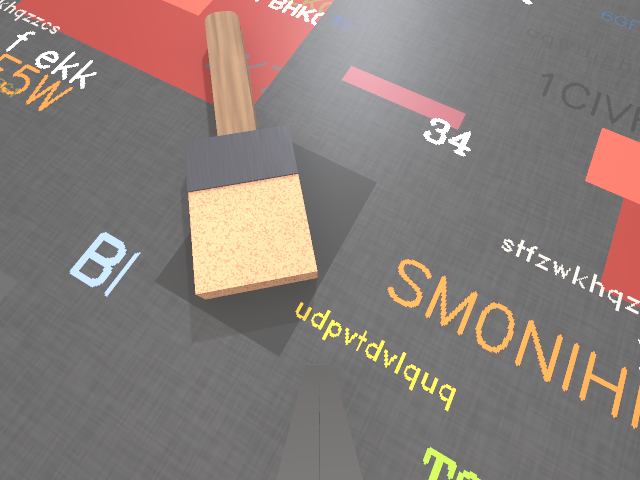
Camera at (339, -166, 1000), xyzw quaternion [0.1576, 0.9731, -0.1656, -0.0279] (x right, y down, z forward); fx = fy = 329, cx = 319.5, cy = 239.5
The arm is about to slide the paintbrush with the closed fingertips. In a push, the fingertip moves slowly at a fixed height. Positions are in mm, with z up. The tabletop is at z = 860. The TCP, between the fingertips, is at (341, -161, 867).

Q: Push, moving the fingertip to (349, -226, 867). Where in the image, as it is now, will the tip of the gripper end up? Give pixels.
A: (254, 224)

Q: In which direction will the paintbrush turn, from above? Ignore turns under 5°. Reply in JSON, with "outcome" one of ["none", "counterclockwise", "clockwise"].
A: {"outcome": "none"}
